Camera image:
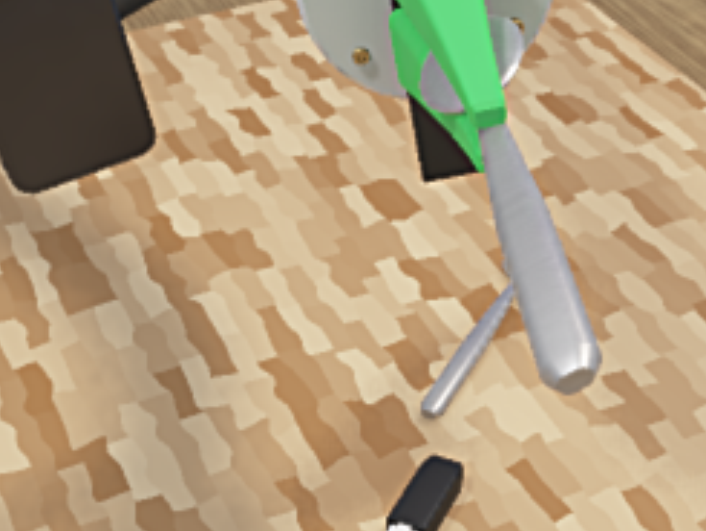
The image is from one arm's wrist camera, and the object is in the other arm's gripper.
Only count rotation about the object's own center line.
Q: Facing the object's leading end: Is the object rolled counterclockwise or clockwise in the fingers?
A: Counterclockwise

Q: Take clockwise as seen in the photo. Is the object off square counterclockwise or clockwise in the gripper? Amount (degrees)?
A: Counterclockwise, 23.0 degrees
